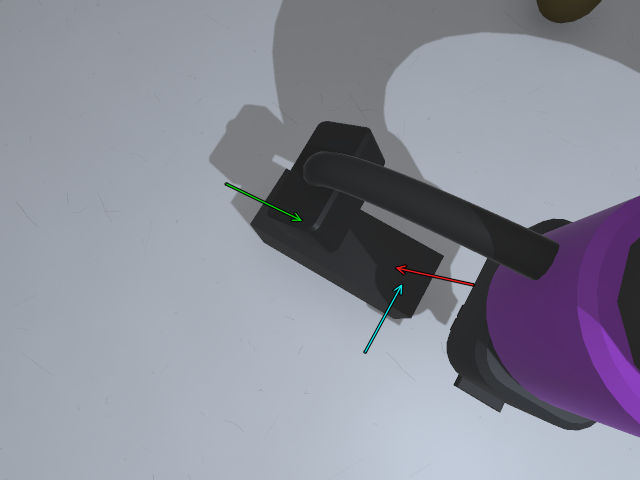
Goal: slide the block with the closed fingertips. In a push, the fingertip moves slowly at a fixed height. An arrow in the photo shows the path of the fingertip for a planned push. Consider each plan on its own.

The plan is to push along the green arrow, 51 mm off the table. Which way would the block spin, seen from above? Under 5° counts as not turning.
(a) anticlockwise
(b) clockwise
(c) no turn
c

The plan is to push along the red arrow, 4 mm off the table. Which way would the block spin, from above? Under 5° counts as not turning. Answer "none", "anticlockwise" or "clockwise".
none
